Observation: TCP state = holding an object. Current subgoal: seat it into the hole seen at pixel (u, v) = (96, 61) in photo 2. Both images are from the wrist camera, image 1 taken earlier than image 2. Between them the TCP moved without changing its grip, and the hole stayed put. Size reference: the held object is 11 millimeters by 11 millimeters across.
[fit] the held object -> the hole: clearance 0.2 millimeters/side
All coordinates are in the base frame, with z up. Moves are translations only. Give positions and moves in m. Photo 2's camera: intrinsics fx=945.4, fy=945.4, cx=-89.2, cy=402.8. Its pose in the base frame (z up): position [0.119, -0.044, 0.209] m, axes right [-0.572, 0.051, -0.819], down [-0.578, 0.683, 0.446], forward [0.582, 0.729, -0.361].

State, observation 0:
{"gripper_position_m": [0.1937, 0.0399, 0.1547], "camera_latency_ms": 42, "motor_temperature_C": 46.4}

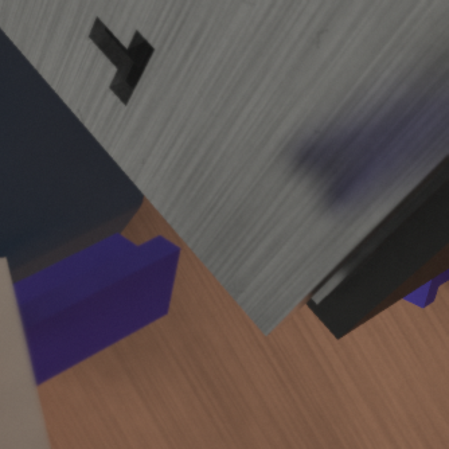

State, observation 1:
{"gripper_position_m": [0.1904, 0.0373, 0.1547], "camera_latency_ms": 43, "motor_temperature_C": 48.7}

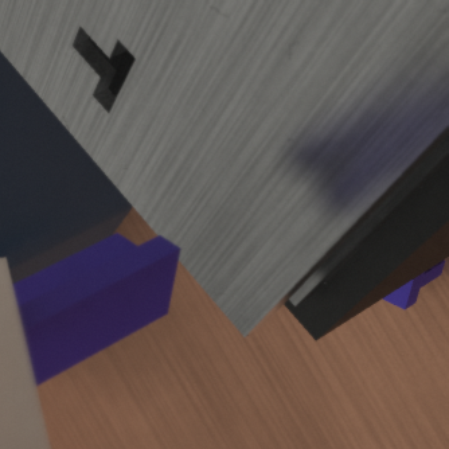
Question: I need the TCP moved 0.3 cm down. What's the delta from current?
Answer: [0.0000, 0.0000, -0.0030]
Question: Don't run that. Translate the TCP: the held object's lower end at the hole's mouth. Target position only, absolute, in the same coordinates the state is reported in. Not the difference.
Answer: [0.2204, 0.0261, 0.1372]
